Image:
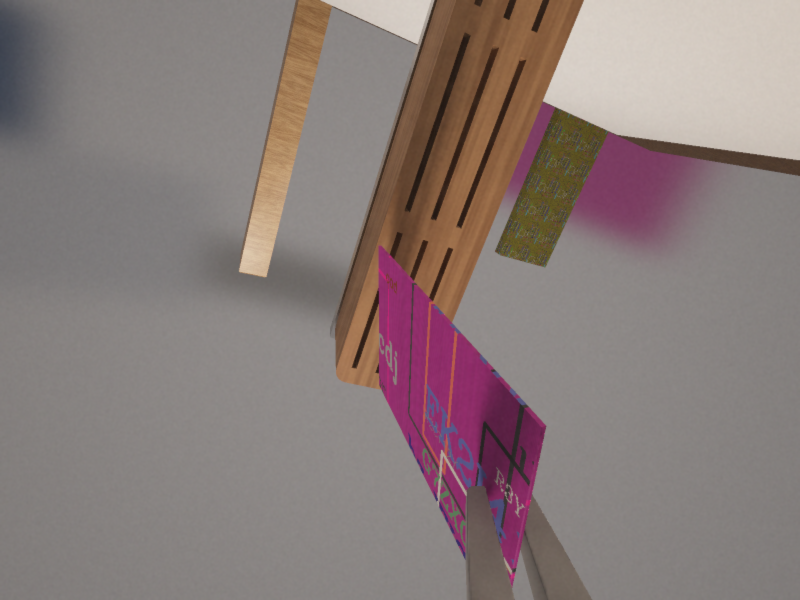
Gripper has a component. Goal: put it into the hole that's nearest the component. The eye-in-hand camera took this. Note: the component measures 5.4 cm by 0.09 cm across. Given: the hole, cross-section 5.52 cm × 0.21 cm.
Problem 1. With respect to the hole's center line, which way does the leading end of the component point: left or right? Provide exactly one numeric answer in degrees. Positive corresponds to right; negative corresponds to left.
-10
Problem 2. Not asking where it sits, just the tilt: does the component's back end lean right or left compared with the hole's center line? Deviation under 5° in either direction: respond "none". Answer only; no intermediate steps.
right
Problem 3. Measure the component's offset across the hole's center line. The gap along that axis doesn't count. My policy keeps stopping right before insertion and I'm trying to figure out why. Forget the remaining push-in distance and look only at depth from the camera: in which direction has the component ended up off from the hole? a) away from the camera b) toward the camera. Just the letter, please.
a
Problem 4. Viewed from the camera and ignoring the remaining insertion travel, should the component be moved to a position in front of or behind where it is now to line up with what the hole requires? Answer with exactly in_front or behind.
in_front
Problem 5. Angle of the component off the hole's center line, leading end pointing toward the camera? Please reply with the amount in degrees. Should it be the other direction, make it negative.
6
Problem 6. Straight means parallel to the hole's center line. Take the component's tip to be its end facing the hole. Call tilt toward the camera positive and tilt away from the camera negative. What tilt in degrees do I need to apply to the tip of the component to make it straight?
-6°
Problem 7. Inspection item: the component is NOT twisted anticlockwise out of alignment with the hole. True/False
False
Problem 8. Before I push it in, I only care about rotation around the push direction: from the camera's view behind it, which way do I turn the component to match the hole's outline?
Clockwise
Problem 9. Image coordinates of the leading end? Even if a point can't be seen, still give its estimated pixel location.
[379, 320]
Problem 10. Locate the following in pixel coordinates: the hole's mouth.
[375, 304]
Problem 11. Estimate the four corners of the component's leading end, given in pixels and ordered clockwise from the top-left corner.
[378, 249], [381, 249], [381, 381], [378, 382]
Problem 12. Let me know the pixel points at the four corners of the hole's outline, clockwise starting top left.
[396, 232], [402, 234], [356, 368], [351, 367]
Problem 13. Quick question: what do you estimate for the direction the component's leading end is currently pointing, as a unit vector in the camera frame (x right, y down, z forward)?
[-0.33, -0.42, 0.84]
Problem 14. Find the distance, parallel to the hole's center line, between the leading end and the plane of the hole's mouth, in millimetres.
10.7 mm
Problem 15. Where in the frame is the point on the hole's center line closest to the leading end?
[378, 316]
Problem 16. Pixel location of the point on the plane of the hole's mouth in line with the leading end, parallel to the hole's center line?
[377, 307]
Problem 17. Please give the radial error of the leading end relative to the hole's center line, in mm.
1.5 mm
